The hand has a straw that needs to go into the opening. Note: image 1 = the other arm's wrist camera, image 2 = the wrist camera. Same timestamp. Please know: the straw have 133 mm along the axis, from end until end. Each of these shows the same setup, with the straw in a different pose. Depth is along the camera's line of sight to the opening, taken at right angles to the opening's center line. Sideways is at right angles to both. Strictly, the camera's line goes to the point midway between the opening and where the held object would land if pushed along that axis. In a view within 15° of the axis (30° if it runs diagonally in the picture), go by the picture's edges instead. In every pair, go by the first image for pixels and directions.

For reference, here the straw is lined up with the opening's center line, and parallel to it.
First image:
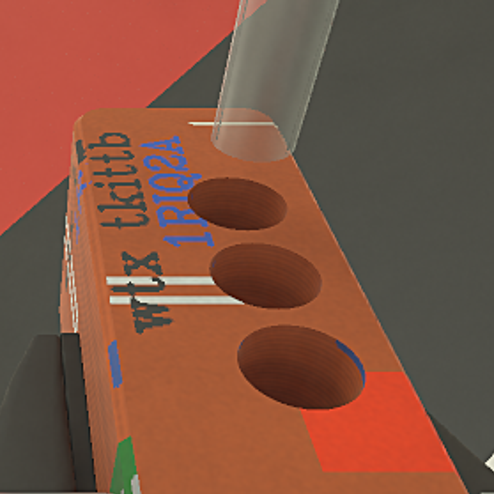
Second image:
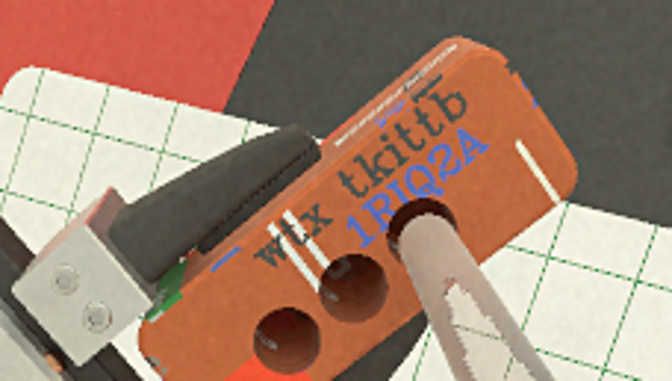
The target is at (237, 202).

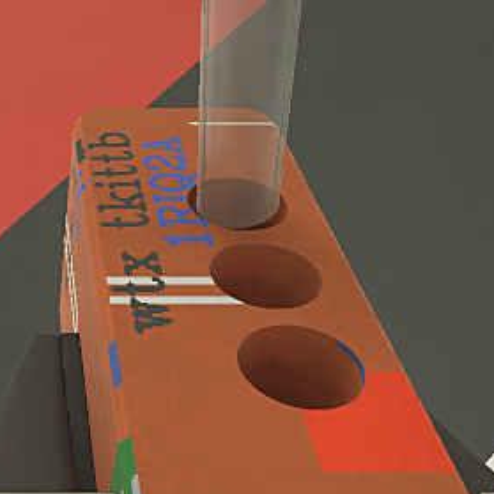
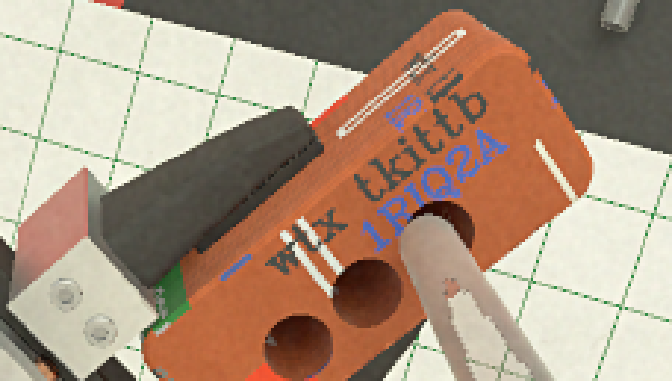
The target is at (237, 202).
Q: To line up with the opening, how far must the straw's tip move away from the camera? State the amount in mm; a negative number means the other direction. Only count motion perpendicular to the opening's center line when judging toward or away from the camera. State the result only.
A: 2.0

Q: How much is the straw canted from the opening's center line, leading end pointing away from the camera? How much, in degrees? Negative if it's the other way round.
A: 4

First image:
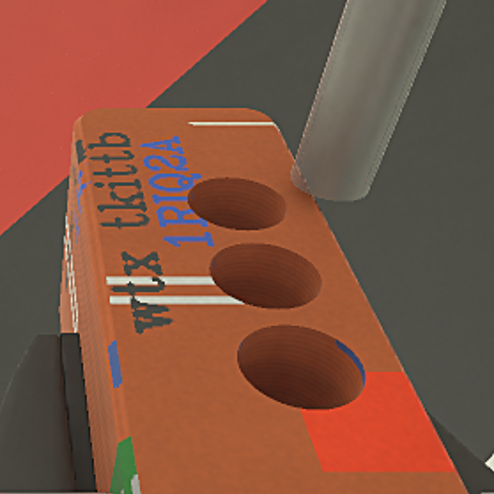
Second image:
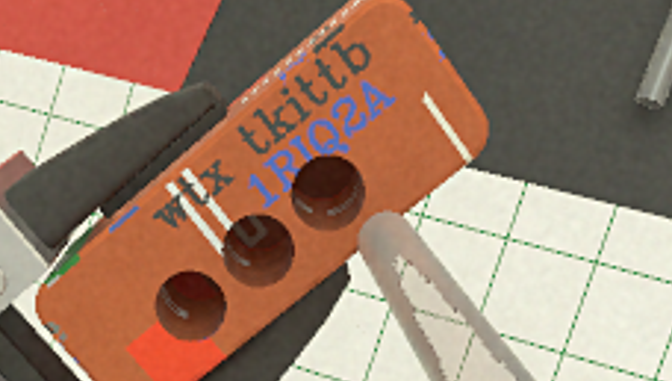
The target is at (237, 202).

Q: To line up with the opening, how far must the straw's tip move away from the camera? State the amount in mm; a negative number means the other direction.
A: -6.8

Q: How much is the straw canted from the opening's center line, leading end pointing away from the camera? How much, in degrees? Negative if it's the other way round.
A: -3

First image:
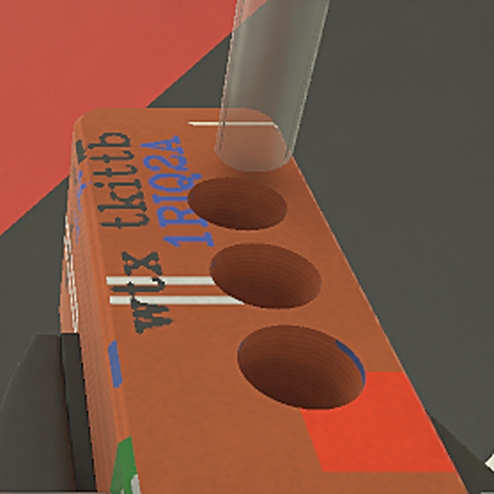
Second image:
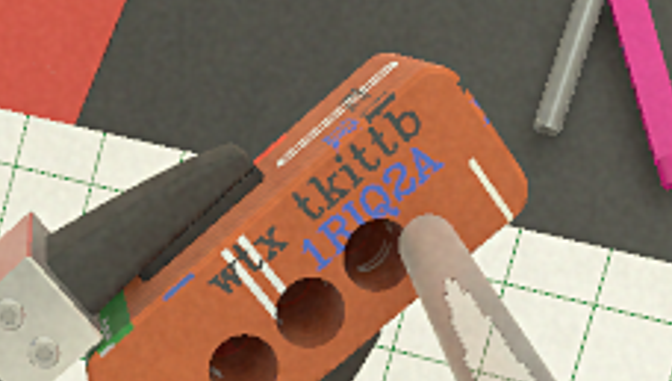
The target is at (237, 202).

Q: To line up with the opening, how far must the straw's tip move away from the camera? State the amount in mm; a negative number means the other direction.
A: -7.3

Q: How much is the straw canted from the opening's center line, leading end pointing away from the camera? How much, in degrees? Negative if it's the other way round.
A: 8
